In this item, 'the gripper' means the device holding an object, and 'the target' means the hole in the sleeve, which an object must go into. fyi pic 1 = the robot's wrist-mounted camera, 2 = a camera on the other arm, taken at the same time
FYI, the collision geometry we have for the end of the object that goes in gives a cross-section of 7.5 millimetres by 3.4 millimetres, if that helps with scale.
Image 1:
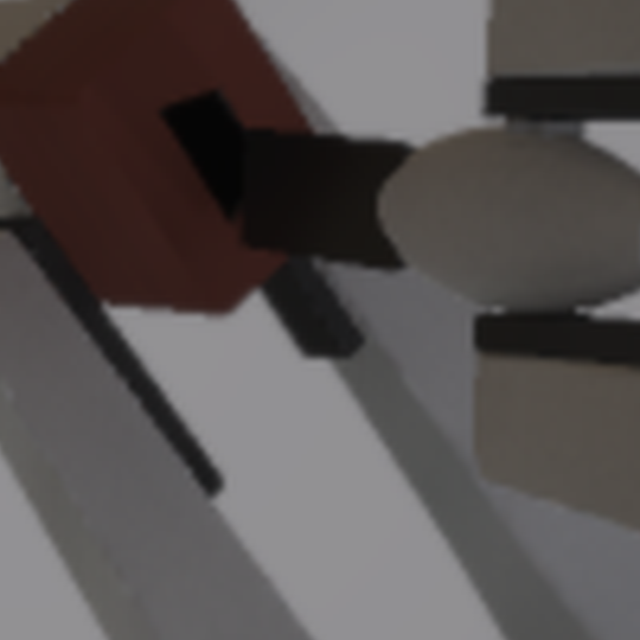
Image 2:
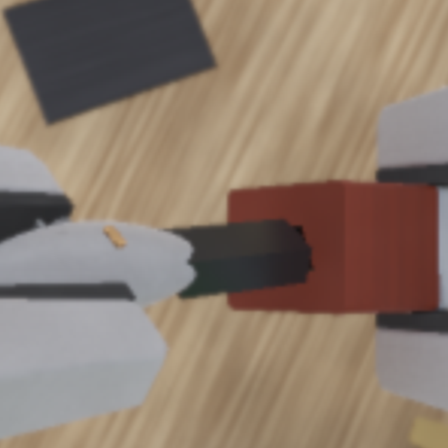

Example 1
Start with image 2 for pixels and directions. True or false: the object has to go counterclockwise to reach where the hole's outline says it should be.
True.
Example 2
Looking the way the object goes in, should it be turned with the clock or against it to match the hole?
Against it
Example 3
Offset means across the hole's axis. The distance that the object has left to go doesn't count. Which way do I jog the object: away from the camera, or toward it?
away
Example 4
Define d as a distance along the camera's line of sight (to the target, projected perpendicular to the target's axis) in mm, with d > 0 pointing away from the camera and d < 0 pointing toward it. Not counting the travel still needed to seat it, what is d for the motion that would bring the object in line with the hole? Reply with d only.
3.4
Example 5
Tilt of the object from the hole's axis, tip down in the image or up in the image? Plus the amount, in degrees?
up, 5°
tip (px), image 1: [263, 187]
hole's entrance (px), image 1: [218, 146]
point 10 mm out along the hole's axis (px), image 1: [317, 145]
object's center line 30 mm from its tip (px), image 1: [587, 228]
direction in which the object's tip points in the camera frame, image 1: [-0.46, -0.10, 0.88]
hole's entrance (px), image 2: [282, 248]
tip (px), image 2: [292, 246]
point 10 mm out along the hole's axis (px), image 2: [208, 248]
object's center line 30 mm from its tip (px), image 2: [37, 273]
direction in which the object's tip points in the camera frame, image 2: [0.79, -0.08, 0.61]
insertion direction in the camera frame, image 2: [0.80, 0.00, 0.61]
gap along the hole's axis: 1.8 mm
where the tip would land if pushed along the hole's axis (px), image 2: [305, 246]
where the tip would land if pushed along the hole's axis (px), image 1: [246, 187]
